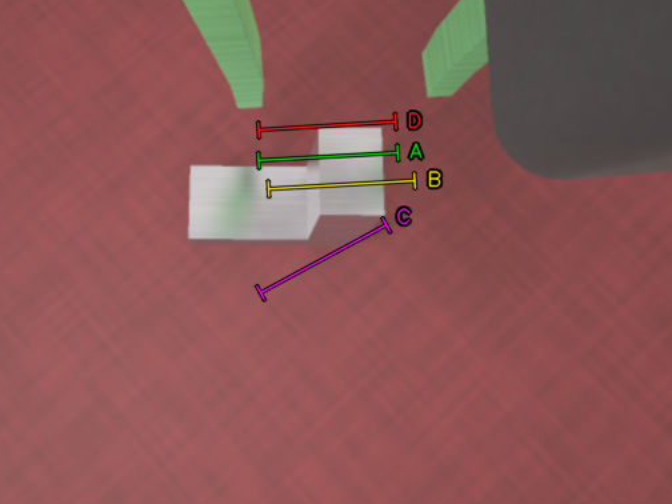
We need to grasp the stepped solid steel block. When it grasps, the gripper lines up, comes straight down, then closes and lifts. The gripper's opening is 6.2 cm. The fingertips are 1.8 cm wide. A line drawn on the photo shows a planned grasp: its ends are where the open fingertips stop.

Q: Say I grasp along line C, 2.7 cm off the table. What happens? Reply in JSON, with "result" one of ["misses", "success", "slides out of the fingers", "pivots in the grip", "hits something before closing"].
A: {"result": "slides out of the fingers"}
